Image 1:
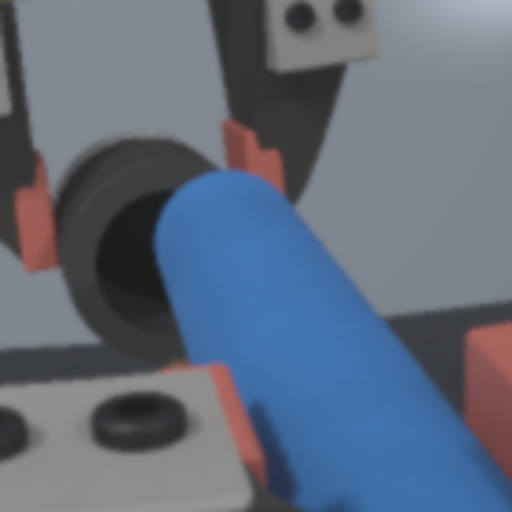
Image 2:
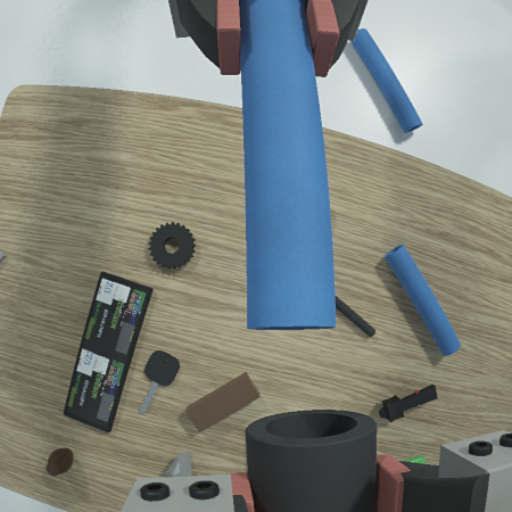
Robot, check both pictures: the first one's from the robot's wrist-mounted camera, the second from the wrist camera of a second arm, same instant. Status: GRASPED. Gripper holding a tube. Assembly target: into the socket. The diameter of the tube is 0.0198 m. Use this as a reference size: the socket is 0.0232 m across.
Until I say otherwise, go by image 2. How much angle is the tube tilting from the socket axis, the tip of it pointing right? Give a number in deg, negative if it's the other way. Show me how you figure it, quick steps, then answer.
Tip at x=291, y=328
50 mm back along its center line: x=282, y=126
If it were straight, that would be at x=271, y=121
The difference has a component of 10.4 px right
At about 4.05 px/mm, that's 10.4 / 4.05 = 2.6 mm
Its rear end leans asin(2.6 / 50) = 3° that way, so its tip points left
So: -3
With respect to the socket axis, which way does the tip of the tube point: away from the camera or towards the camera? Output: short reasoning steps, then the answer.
Tip at x=291, y=328
50 mm back along its center line: x=282, y=126
If it were straight, that would be at x=271, y=121
The difference has a component of 6.2 px away from the camera
At about 1.82 px/mm, that's 6.2 / 1.82 = 3.4 mm
Its rear end leans asin(3.4 / 50) = 4° that way, so its tip points towards the camera
So: Towards
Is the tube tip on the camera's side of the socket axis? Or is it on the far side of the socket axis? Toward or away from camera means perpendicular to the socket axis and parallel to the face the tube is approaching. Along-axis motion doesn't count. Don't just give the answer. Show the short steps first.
Image 2: tip at x=291, y=328, socket at x=311, y=424
Image 1: tip at x=227, y=240, socket at x=169, y=262
Let g be the gap along the axis, d the offset away from image 2's camera, and s the offset to the right in image 2
s ≈ -3.5 mm
In image 2 it looks 21.3 mm out along the axis: 0.96 g + 0.26 d = 21.3
In image 1 it looks 2.1 mm out along the axis: 0.27 g + 0.75 d - 0.6 s = 2.1
Solving: g = 24.6 mm, d = -8.9 mm
So: Camera's side
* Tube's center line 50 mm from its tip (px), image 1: x=297, y=371
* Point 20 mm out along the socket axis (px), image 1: x=191, y=293
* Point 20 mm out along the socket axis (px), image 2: x=307, y=344
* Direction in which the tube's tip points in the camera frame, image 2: [0.00, 1.00, -0.07]
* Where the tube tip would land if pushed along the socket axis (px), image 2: x=296, y=435
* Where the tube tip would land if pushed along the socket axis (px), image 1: x=195, y=208
